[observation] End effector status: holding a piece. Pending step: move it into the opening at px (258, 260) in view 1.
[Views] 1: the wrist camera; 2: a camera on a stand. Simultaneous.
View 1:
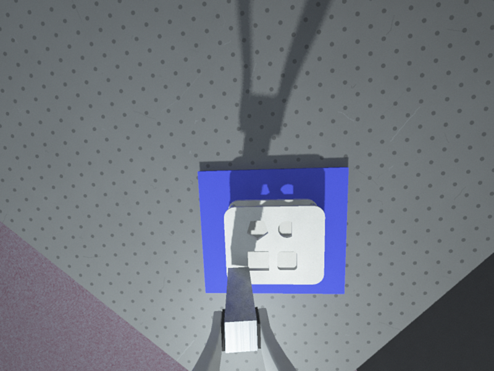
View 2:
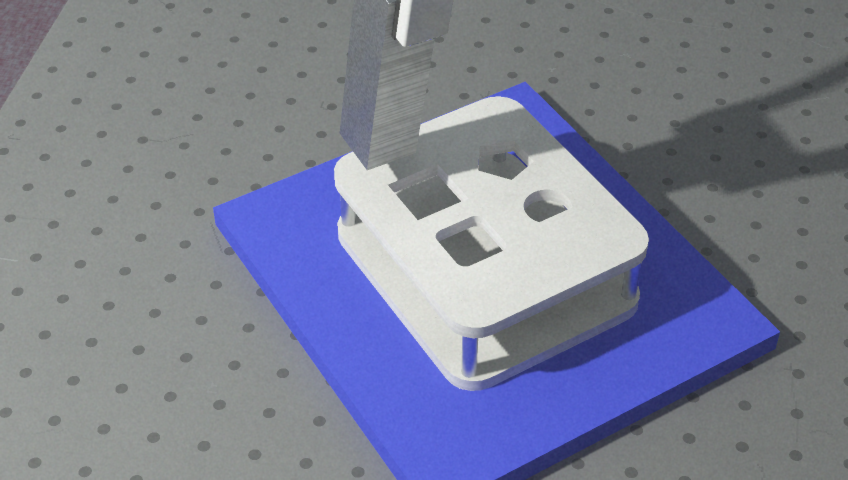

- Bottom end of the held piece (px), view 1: (238, 277)
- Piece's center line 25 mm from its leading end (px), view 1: (239, 293)
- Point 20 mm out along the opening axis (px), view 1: (258, 272)
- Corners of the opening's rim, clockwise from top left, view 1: (247, 250), (268, 250), (269, 270), (248, 270)
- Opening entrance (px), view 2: (427, 191)
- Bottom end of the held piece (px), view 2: (377, 143)
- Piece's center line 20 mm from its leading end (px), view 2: (383, 99)
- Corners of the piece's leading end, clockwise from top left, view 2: (339, 133), (387, 117), (415, 153), (366, 170)
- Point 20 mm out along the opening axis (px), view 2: (427, 146)
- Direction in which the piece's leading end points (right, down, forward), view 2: [-0.12, 0.64, 0.76]
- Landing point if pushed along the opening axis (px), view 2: (378, 170)
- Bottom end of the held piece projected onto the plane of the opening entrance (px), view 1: (240, 270)
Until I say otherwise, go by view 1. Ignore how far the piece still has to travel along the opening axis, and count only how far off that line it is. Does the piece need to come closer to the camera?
Yes.
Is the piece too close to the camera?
No.
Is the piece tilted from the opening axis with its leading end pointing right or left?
Left
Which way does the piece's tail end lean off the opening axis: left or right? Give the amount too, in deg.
6 deg right
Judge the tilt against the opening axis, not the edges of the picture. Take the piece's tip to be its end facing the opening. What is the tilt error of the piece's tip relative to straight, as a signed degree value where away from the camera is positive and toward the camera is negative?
+5°
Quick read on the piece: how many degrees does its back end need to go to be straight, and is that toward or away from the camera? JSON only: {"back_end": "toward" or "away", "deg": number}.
{"back_end": "away", "deg": 5}
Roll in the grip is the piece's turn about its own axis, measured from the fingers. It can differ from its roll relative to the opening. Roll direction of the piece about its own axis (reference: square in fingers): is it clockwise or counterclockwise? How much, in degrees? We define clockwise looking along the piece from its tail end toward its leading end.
0 deg
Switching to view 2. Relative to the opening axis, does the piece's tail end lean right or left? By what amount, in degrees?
7 deg right
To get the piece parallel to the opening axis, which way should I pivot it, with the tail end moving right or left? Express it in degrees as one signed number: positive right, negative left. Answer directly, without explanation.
-7
